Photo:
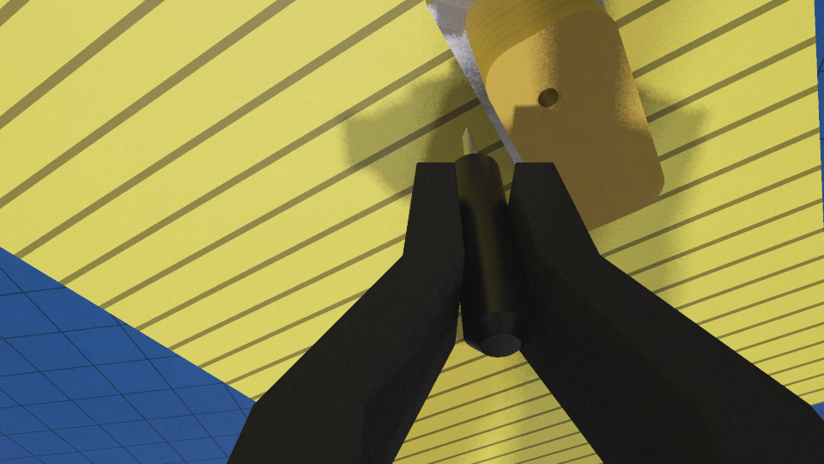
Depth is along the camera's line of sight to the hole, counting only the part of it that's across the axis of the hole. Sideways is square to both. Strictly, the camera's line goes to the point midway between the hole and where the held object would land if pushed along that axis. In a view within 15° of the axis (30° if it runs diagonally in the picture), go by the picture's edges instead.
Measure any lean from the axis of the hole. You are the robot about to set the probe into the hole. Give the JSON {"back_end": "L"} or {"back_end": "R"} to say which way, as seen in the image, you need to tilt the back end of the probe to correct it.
{"back_end": "R"}

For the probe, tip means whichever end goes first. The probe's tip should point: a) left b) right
a

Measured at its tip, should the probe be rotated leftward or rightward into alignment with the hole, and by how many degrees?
Leftward, 3°

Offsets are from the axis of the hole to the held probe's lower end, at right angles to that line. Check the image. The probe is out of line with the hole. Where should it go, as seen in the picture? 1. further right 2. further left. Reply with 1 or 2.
1

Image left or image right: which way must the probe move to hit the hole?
Image right

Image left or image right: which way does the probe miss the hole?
Image left
